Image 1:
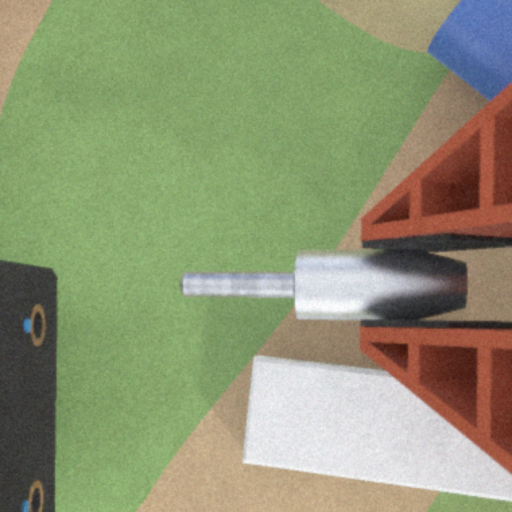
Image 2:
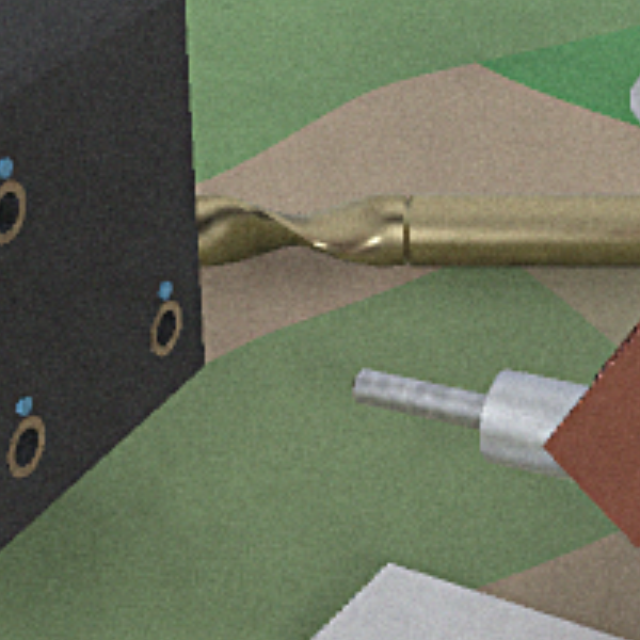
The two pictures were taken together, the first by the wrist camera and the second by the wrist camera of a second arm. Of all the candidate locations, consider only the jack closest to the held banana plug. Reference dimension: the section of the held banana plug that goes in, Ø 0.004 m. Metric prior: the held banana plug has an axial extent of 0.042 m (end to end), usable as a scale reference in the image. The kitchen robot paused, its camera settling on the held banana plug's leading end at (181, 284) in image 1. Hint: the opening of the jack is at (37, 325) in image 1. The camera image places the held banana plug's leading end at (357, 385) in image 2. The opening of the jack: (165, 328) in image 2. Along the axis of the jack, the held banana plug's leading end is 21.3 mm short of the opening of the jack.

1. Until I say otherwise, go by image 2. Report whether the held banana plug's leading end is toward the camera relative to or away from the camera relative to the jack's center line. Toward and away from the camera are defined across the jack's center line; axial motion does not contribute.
Away
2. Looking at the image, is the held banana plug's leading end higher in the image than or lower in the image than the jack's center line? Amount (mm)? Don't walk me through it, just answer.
Lower, 1.7 mm
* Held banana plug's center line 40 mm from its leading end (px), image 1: (448, 285)
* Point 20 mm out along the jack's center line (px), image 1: (164, 326)
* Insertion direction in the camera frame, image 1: [-0.98, -0.01, 0.22]
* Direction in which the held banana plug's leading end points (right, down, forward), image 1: [-0.98, -0.01, 0.22]
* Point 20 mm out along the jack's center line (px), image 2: (318, 361)
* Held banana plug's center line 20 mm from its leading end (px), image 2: (514, 419)
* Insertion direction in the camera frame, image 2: [-0.93, -0.12, 0.35]
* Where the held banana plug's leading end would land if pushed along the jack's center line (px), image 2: (198, 350)
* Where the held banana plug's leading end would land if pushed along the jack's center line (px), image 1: (52, 283)
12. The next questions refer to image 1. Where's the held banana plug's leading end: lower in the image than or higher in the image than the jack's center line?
Higher
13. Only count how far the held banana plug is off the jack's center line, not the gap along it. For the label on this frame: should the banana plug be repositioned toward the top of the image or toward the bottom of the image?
Bottom
